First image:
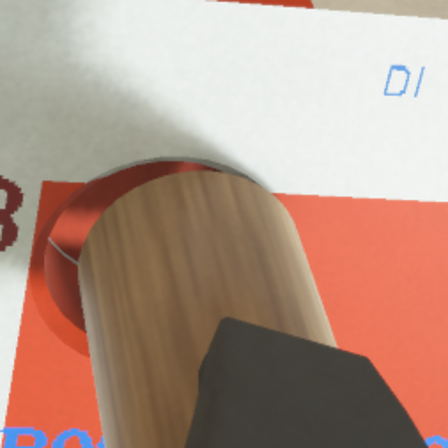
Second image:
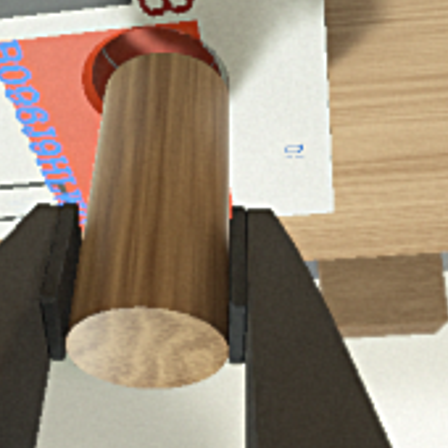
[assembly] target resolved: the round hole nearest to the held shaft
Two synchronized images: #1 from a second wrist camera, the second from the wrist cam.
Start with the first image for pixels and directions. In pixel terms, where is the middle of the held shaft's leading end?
(189, 264)
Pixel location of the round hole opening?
(162, 266)
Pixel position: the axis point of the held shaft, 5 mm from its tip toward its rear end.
(198, 297)
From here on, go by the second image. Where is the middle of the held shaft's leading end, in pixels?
(167, 100)
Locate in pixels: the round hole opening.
(156, 85)
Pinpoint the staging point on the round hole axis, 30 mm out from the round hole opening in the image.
(142, 226)
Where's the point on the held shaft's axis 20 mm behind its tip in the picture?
(160, 190)
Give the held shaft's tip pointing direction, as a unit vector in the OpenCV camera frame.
[0.02, -0.75, 0.66]
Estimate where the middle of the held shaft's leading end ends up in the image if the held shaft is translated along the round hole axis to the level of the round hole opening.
(168, 94)
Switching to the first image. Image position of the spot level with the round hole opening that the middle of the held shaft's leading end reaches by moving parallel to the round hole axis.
(187, 253)
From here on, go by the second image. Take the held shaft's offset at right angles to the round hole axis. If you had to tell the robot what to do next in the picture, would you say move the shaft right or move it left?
I'd say move it left.
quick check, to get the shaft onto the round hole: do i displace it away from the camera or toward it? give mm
toward the camera, 2 mm
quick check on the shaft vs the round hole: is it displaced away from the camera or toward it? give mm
away from the camera, 2 mm
